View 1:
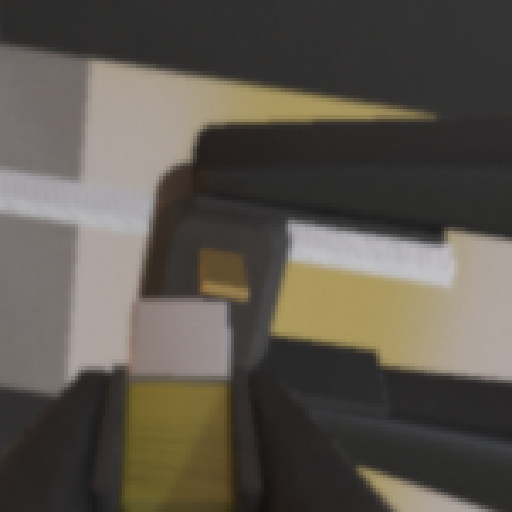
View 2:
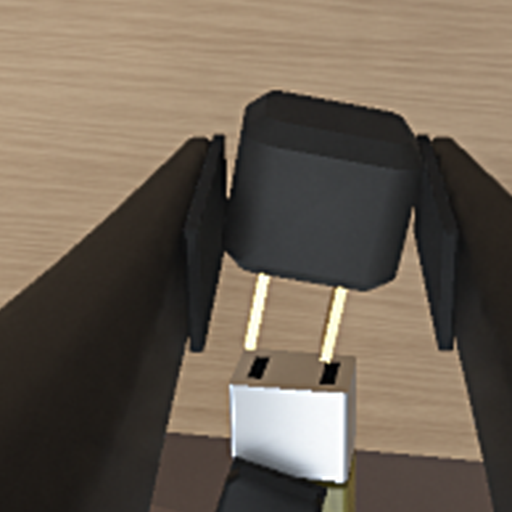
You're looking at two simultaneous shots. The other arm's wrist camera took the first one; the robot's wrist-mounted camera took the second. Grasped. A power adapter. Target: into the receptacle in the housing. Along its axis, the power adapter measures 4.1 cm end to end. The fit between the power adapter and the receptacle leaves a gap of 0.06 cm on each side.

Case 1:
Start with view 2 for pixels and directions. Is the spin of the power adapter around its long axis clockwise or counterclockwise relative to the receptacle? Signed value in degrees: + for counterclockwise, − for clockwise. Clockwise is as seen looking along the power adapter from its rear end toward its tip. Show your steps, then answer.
Across its tip, its midline runs from (245, 339) to (328, 353)
Matched to the receptacle, that would run from (246, 336) to (328, 357)
So it's rolled about 10° counterclockwise
Answer: +10
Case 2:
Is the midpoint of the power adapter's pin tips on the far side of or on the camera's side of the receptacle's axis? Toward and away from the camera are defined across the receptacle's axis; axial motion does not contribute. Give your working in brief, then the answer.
View 2: tip at (287, 346), receptacle at (294, 370)
View 1: tip at (215, 334), receptacle at (178, 364)
Let g be the gap along the axis, d the offset away from view 2's camera, and s the offset to the right in view 2
s ≈ -1.1 mm
In view 2 it looks 3.9 mm out along the axis: 0.86 g + 0.52 d = 3.9
In view 1 it looks 5.2 mm across the axis (right is positive): -0.98 d - 0.19 s = 5.2
Solving: g = 7.6 mm, d = -5.1 mm
Answer: camera's side
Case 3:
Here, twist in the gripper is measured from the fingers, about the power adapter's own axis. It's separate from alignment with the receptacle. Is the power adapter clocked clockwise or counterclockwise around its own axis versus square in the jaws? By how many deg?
counterclockwise, 1°
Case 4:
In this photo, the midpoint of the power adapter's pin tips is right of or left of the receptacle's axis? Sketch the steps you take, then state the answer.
Tip at (287, 346), receptacle at (294, 370)
Gap along the axis ≈ 7.6 mm
Pushed straight in, it lands at (287, 386)
Its miss has a component of 6.4 px left
Scale that way ≈ 5.8 px/mm
Offset = 6.4 / 5.8 = 1.1 mm
Answer: left
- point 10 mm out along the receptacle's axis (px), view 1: (179, 324)
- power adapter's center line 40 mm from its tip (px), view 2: (335, 124)
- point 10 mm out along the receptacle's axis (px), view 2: (293, 319)
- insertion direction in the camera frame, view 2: [0.00, 0.94, 0.34]
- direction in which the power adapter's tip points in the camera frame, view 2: [-0.20, 0.92, 0.35]
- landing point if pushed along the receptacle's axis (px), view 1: (216, 364)
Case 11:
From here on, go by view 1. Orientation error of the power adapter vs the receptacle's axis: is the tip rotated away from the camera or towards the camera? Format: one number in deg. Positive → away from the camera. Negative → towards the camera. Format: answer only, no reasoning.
-11
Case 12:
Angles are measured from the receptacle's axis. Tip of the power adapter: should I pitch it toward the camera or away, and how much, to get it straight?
Away, 11°
